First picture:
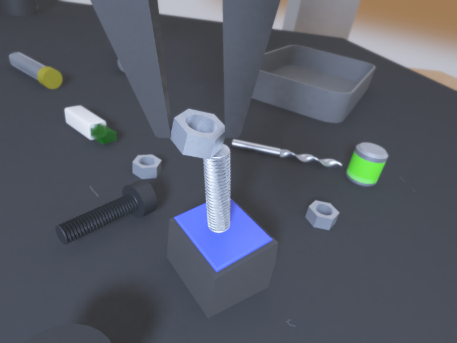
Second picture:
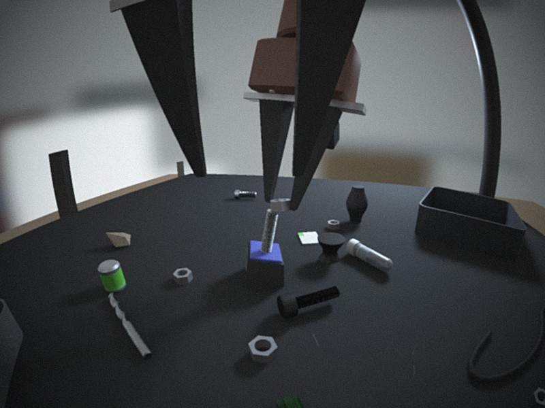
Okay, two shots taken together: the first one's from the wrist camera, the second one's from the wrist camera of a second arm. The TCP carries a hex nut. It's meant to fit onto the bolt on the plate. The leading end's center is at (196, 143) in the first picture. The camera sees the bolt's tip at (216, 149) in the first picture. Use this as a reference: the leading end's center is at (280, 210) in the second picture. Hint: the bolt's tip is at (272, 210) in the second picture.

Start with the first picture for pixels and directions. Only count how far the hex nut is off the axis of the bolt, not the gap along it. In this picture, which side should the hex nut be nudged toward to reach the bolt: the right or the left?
It should be nudged toward the right.

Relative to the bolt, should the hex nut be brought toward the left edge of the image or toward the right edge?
It should be brought toward the right edge.

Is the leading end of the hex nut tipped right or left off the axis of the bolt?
left

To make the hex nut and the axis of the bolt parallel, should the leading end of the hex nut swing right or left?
right

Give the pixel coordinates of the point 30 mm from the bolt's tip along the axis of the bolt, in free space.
(213, 66)

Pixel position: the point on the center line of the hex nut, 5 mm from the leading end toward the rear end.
(199, 132)

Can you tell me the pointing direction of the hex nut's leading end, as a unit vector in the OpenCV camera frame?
[-0.28, 0.74, 0.61]

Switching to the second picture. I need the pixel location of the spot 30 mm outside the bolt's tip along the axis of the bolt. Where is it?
(279, 176)

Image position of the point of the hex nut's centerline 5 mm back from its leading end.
(280, 204)

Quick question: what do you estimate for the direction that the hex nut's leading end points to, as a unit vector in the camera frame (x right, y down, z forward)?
[0.07, 0.99, 0.13]

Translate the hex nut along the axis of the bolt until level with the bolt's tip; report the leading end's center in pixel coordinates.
(280, 213)

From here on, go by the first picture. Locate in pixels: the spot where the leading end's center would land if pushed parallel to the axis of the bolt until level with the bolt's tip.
(196, 150)

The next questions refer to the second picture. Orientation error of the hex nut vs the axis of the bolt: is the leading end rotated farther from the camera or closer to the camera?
closer
